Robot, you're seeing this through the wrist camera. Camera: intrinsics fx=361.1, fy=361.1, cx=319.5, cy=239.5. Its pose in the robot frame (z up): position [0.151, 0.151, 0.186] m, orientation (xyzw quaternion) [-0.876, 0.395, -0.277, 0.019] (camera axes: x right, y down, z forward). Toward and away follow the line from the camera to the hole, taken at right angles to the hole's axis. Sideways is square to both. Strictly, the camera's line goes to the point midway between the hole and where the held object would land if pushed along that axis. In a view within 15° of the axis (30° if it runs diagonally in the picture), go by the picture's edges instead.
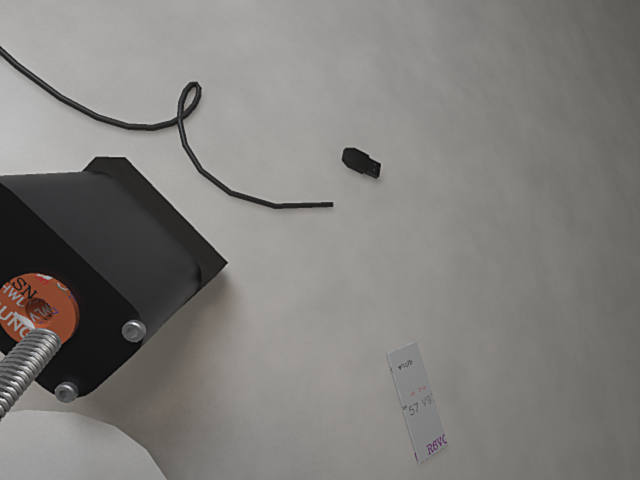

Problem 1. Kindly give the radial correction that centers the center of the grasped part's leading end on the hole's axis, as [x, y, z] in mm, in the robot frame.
[-10.9, 11.6, -9.8]
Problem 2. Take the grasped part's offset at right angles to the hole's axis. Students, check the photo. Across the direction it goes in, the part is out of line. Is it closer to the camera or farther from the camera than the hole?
Closer
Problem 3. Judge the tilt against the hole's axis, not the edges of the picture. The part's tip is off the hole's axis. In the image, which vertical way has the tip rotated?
Up
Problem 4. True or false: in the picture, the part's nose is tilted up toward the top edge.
True
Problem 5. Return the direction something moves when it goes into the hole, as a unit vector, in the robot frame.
[0.64, -0.04, -0.76]
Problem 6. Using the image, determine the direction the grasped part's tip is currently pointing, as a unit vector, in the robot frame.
[0.76, 0.19, -0.63]
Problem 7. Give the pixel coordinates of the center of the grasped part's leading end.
(45, 339)
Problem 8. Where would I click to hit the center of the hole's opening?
(35, 313)
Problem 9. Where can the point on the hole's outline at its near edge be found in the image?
(46, 306)
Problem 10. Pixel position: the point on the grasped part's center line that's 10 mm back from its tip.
(17, 371)
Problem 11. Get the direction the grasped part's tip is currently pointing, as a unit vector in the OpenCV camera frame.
[-0.02, -0.49, 0.87]
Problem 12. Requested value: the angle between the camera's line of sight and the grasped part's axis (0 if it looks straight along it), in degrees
54
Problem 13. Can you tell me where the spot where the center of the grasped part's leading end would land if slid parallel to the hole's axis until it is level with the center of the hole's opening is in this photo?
(95, 307)
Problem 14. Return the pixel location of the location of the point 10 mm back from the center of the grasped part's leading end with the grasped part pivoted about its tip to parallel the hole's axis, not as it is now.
(11, 360)
